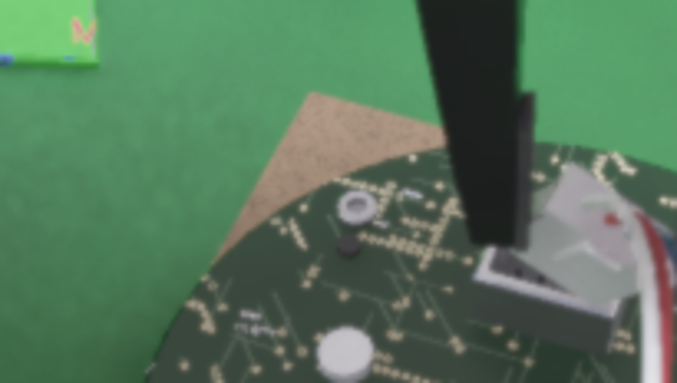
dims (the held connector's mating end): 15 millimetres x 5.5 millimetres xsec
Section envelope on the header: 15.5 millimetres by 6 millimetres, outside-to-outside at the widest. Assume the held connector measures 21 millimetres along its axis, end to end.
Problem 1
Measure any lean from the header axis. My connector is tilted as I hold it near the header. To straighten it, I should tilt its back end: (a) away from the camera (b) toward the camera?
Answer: a
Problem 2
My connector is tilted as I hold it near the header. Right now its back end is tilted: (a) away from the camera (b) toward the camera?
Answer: b
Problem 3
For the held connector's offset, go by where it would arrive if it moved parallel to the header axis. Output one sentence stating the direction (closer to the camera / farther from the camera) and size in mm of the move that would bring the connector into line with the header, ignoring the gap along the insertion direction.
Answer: Move it 2 mm farther from the camera.
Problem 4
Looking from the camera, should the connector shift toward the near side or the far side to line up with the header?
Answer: Far side
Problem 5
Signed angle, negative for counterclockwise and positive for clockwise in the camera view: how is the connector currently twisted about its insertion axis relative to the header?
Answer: 7°
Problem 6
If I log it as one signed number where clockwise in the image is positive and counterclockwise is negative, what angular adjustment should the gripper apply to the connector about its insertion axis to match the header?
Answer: -7°
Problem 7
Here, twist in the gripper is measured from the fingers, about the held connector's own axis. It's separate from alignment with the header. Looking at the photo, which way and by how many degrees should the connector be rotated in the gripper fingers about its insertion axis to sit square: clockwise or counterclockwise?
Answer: counterclockwise, 27°
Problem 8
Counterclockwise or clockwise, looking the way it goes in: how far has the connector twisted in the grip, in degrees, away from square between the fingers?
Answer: clockwise, 27 degrees
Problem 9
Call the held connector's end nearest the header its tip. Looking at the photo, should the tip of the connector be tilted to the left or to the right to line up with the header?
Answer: To the right.
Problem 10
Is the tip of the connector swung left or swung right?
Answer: It's swung left.
